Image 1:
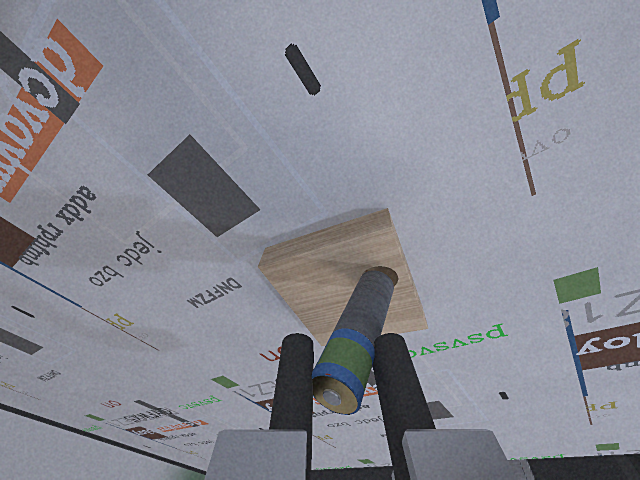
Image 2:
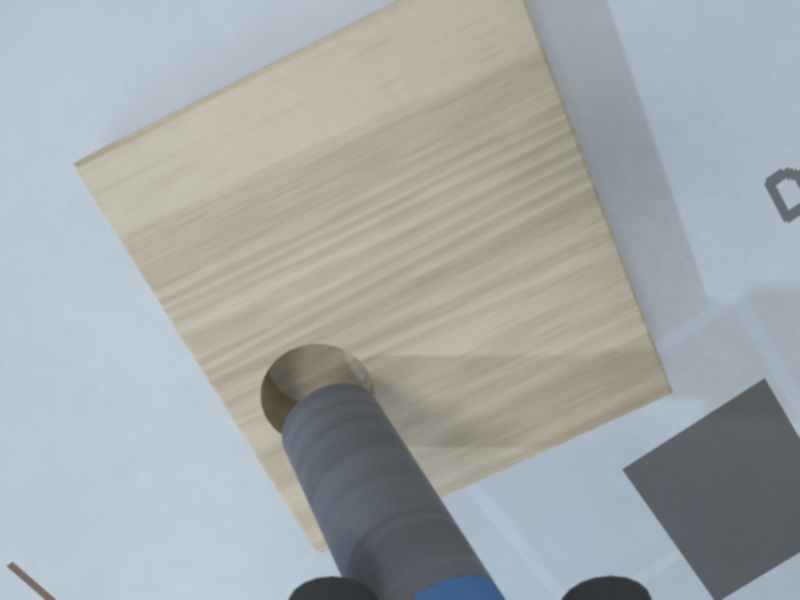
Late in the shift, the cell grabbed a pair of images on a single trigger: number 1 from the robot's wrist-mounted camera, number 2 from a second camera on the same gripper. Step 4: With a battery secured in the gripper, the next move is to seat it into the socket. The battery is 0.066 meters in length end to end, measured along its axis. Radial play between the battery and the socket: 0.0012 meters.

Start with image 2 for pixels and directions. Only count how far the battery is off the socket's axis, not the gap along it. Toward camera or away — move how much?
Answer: 2.5 mm toward the camera.

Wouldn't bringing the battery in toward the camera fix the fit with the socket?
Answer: Yes

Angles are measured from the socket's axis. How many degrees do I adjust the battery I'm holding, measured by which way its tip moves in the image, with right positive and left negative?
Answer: 19°

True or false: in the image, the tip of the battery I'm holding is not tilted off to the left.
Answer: False

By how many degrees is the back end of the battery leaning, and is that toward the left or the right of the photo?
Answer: 19°, toward the right.

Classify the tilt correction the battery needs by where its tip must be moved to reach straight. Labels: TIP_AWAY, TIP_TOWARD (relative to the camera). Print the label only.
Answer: TIP_AWAY

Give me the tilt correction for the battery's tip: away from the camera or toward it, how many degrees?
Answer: Away from the camera, 11°

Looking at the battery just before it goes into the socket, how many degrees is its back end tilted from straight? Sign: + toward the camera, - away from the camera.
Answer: -11°

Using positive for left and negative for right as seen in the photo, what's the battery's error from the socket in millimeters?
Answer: -2.4 mm

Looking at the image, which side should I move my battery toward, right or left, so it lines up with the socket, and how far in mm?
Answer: Left, 2.4 mm
